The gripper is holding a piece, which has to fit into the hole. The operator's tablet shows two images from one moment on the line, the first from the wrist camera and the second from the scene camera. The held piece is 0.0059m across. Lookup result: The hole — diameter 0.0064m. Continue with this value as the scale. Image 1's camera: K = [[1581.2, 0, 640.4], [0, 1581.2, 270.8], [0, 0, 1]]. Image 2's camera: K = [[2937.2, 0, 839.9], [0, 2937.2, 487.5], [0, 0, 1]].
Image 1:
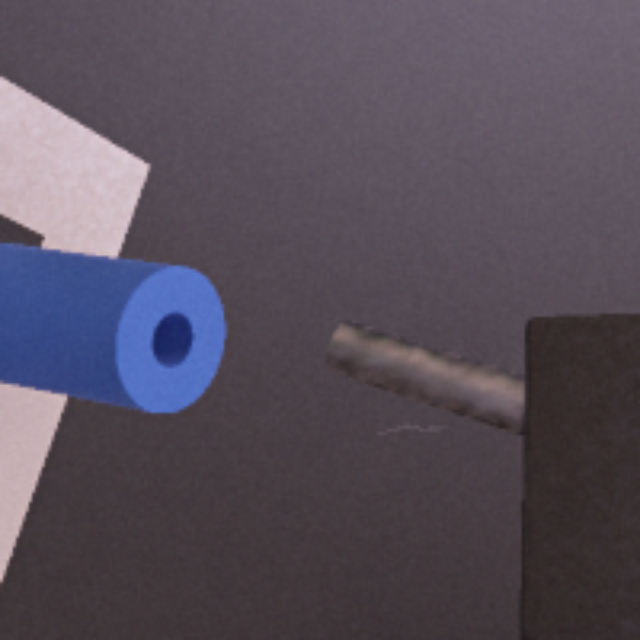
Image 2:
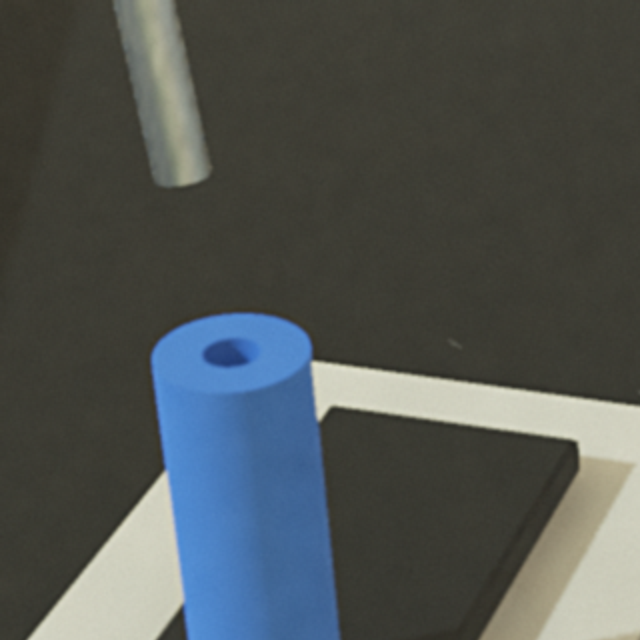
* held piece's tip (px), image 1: (342, 347)
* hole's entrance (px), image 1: (172, 339)
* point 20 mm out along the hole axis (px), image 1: (309, 362)
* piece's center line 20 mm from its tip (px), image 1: (502, 399)
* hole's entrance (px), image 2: (231, 352)
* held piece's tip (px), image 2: (183, 176)
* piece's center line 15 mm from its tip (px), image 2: (152, 36)
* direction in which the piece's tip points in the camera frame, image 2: [0.12, 0.90, 0.41]
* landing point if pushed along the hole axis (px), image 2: (205, 362)
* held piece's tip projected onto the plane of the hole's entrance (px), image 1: (190, 323)
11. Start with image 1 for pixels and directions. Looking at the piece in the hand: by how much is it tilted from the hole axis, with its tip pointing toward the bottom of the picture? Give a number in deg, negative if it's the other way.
-8
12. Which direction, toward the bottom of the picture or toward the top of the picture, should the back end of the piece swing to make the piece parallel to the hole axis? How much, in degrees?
up, 8 deg
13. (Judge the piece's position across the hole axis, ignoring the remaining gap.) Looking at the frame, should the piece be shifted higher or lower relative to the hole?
Lower
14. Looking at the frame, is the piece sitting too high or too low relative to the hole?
Too high
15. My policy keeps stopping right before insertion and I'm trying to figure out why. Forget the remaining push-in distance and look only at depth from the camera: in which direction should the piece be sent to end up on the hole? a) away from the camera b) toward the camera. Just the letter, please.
b
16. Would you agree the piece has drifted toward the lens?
No
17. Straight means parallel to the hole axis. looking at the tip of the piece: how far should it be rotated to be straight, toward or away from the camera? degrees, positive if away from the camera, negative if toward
+8°
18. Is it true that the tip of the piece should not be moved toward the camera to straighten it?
Yes
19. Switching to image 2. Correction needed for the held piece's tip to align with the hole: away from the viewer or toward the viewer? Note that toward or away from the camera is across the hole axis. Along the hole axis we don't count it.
away
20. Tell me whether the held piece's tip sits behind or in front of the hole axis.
in front
